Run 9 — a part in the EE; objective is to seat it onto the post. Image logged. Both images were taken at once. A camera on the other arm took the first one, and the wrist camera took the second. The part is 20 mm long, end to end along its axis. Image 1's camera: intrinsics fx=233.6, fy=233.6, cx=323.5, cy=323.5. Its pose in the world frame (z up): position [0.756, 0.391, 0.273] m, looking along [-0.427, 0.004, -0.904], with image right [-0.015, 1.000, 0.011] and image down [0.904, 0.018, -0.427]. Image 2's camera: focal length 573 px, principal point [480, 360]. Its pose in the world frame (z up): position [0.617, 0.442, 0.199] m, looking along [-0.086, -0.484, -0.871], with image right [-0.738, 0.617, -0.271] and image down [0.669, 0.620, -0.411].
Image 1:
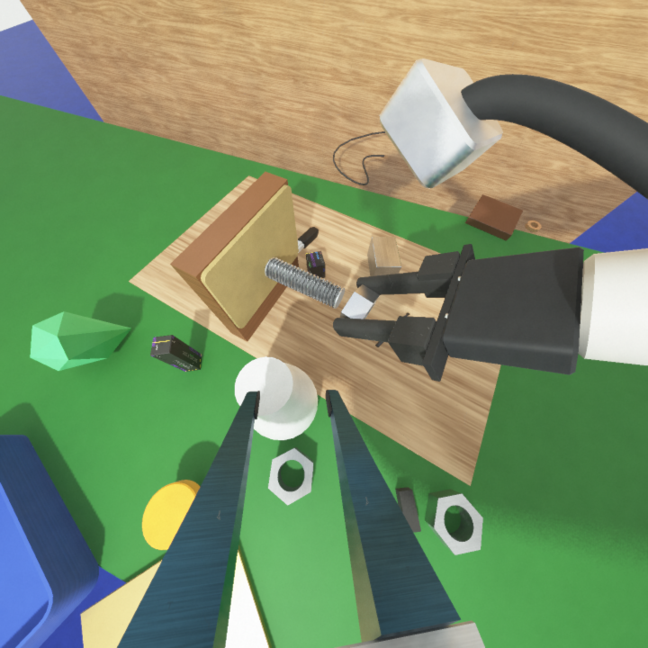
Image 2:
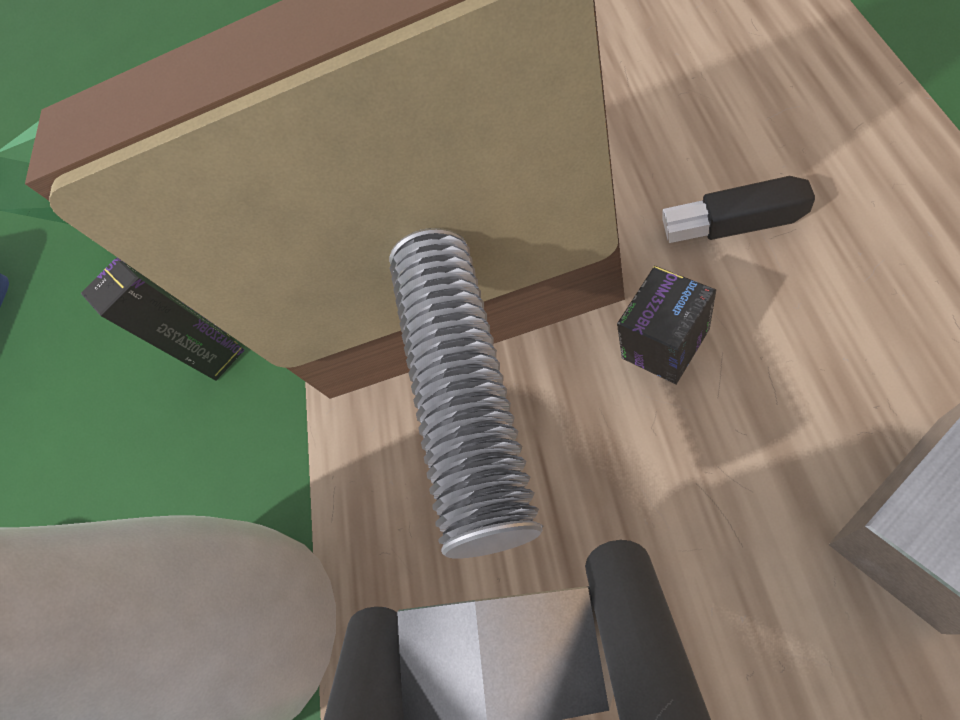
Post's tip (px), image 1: [340, 298]
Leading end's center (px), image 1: [349, 303]
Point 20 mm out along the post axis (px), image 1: [358, 306]
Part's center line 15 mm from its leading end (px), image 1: [362, 311]
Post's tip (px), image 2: [493, 544]
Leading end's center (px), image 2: [501, 597]
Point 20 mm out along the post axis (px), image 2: [515, 642]
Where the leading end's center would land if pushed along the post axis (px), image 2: [490, 544]
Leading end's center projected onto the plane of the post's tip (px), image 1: [340, 298]
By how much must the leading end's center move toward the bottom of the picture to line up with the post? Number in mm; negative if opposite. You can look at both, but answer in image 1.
0.0
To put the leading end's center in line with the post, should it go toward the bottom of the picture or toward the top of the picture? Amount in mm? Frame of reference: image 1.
0.0 mm
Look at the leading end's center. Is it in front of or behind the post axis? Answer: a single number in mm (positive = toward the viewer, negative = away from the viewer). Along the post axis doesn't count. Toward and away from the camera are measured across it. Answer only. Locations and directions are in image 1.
+1.0
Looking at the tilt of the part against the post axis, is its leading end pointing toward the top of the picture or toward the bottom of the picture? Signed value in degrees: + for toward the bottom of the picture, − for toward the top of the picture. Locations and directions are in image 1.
-8
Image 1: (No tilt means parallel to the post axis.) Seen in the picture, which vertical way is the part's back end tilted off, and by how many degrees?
Down, 8°
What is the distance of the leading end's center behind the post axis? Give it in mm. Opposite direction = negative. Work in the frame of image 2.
-0.7
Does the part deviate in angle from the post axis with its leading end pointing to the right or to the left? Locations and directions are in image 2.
Right
